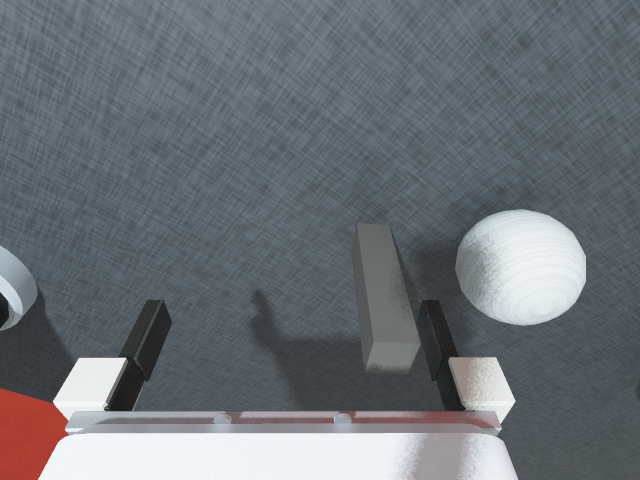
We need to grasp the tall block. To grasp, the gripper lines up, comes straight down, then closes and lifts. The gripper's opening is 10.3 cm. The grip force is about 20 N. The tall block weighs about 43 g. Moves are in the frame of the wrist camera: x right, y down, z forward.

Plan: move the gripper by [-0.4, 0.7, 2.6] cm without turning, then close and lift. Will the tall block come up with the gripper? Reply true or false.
false

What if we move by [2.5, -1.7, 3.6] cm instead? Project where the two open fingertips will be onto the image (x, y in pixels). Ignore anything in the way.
[245, 263] and [447, 263]

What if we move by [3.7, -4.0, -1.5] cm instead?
[251, 209] and [530, 210]

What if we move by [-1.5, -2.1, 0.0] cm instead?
[132, 260] and [383, 260]

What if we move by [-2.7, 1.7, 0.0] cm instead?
[103, 352] and [354, 352]
